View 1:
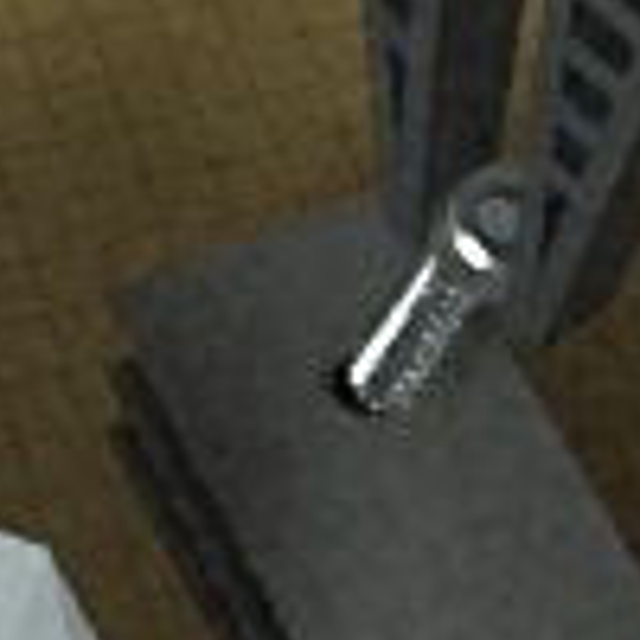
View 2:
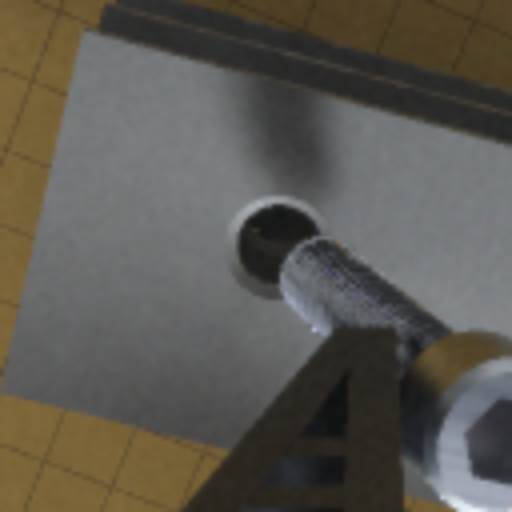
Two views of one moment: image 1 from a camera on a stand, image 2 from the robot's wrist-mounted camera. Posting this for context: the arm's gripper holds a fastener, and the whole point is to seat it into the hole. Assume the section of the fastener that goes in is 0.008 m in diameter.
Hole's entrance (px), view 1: x=369, y=378
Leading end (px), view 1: x=386, y=379
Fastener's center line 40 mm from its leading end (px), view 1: x=492, y=236
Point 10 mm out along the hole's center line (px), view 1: x=373, y=324
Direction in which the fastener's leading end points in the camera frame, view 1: [-0.24, 0.34, 0.91]
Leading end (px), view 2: x=318, y=275
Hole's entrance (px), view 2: x=279, y=249
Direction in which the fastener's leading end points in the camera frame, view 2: [-0.33, -0.28, 0.90]
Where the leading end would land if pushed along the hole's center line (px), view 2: x=319, y=260
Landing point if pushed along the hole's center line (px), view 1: x=384, y=405
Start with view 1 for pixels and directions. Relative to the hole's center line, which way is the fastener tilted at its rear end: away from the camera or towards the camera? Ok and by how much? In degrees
Towards, 13 degrees
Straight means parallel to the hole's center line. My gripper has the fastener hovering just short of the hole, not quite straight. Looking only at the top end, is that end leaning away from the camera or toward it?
Toward the camera.
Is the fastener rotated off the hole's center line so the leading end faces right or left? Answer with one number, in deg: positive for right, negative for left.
-14
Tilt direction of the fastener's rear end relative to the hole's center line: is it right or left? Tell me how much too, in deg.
Right, 14 degrees
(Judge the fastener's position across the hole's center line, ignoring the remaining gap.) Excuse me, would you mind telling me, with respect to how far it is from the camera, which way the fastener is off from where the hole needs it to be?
Too near the camera
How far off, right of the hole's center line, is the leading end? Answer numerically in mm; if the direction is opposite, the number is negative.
1.9
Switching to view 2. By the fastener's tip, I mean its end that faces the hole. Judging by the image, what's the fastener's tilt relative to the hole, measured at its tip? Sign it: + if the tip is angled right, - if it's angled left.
-18°
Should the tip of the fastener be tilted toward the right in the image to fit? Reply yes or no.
yes
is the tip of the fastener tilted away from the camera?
yes
